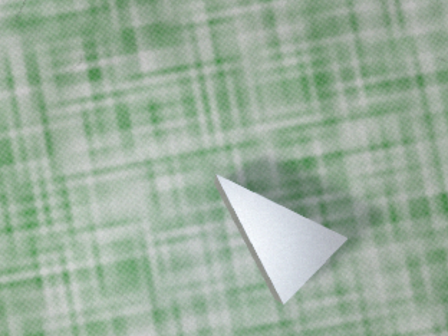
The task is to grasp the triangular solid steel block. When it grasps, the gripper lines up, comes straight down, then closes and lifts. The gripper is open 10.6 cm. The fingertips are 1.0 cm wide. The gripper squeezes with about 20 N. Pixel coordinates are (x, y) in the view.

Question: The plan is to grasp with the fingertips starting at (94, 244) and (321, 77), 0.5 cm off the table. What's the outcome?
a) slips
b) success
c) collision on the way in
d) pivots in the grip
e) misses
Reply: e
